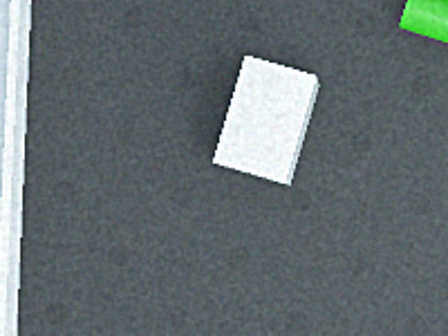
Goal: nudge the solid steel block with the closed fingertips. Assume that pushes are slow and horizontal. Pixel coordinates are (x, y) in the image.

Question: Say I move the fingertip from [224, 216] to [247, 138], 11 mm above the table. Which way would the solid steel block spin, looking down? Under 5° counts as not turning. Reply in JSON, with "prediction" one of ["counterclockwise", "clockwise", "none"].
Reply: {"prediction": "clockwise"}
